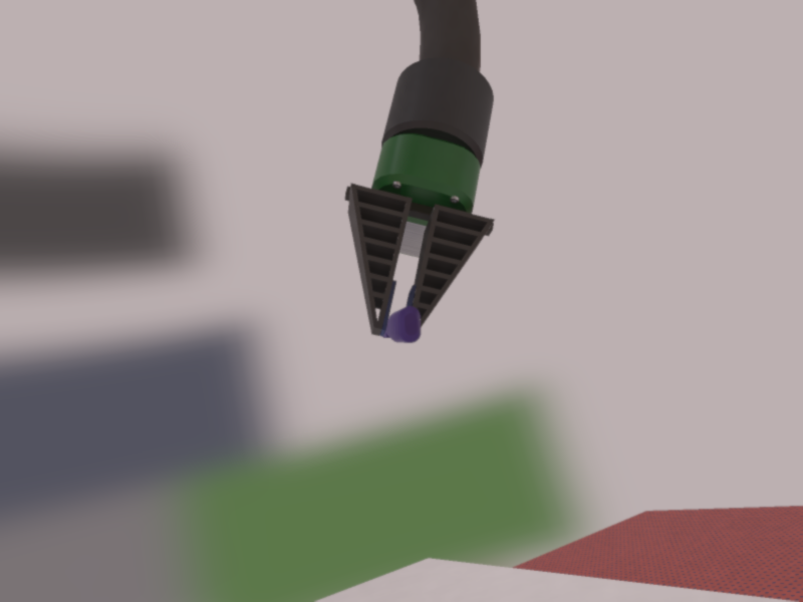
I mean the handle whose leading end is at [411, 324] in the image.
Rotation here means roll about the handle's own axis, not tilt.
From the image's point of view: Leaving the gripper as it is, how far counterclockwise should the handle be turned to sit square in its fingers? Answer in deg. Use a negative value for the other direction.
-17.2

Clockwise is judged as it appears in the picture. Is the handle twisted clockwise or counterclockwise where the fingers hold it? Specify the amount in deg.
counterclockwise, 17.2°
